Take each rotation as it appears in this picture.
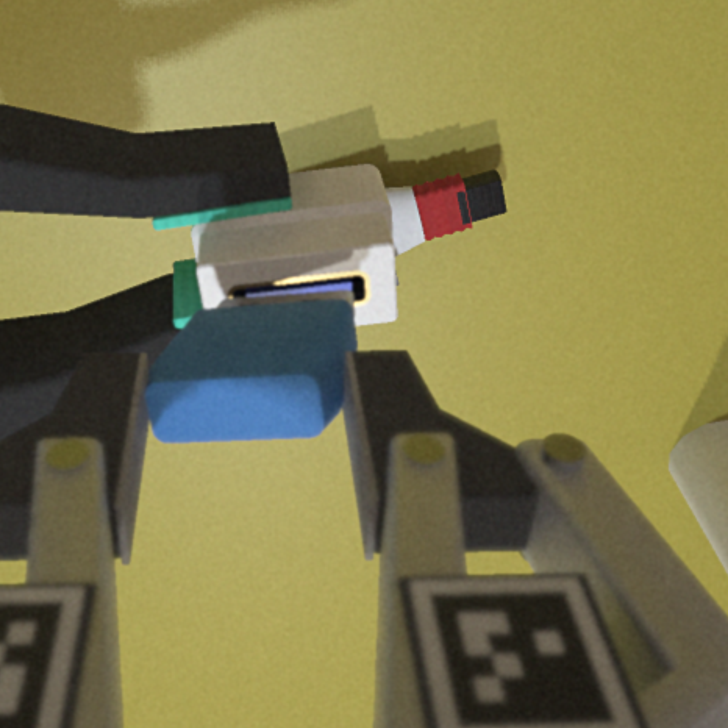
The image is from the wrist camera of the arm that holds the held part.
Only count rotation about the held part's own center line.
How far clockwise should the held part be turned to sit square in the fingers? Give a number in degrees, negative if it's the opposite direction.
8

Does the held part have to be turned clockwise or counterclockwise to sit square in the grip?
Clockwise
